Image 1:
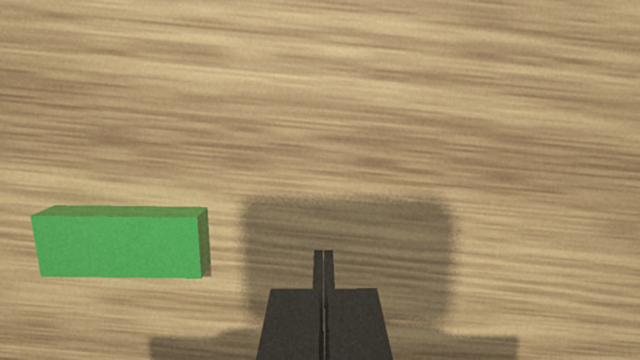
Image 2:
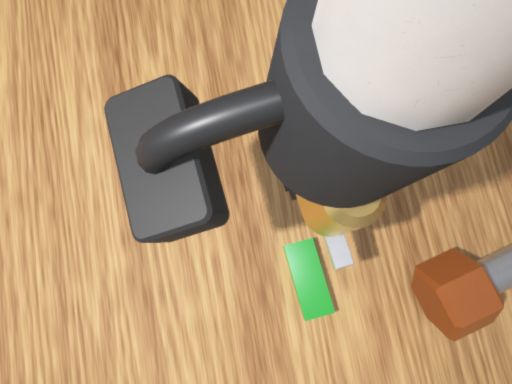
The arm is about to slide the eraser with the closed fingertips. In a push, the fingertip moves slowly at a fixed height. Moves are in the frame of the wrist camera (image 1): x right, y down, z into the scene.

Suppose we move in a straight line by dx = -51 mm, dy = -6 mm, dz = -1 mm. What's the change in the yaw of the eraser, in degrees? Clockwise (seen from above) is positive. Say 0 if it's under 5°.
0

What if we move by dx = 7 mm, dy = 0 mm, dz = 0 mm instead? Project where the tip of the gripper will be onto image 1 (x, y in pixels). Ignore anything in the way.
(343, 265)
